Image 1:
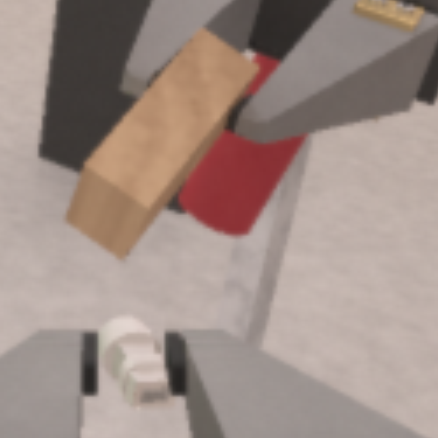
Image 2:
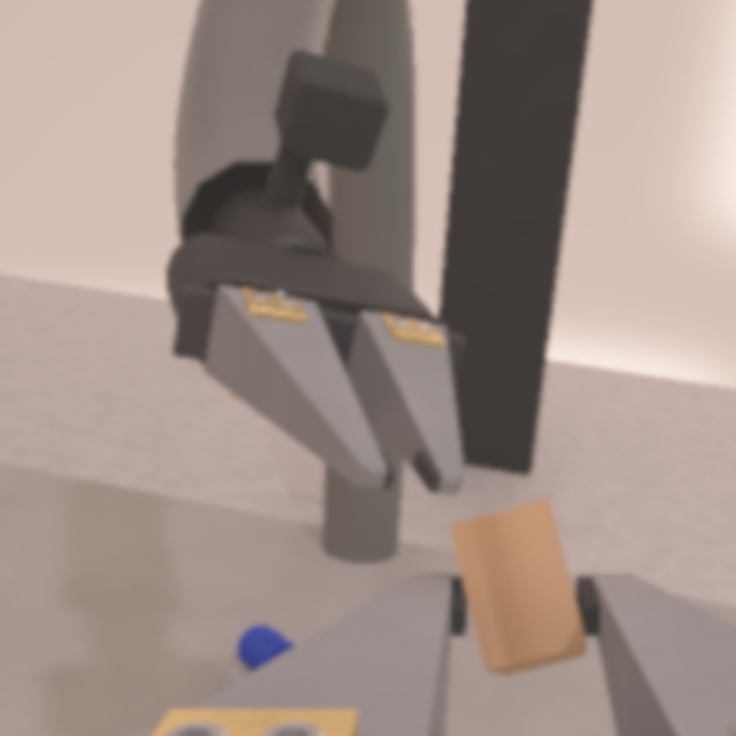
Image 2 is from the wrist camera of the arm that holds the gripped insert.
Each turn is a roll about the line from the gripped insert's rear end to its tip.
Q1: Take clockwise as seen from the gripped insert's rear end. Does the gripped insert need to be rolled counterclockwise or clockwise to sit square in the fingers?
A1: Clockwise
